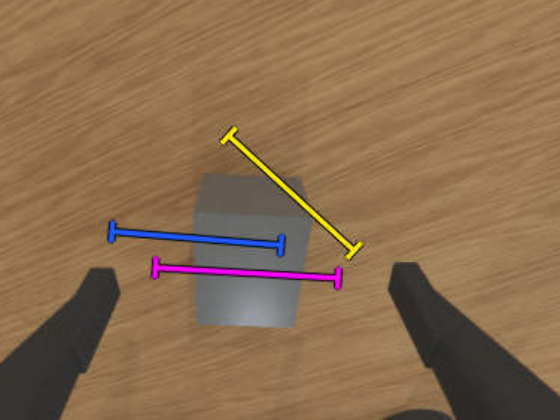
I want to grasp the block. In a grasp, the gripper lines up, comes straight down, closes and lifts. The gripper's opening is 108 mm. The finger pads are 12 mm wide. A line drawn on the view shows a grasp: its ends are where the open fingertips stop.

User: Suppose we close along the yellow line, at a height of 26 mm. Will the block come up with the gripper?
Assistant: No.
